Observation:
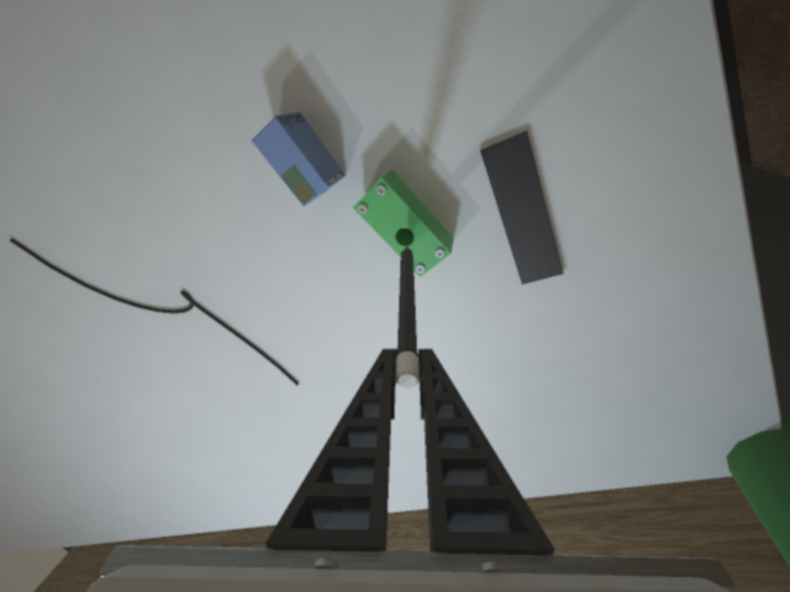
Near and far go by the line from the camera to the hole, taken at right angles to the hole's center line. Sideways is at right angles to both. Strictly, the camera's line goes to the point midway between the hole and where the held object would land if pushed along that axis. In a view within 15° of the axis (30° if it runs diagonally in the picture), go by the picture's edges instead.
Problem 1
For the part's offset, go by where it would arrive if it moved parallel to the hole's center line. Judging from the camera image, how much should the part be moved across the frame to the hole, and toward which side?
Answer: 4.3 mm toward the left

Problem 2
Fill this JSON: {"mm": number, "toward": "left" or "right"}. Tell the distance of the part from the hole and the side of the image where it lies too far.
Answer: {"mm": 4.3, "toward": "right"}

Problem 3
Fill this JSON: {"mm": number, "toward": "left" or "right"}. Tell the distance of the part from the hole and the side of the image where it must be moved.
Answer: {"mm": 4.3, "toward": "left"}

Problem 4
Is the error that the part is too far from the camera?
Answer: Yes

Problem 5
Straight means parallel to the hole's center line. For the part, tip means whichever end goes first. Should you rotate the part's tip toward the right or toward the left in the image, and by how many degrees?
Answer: Toward the right, 9.6°
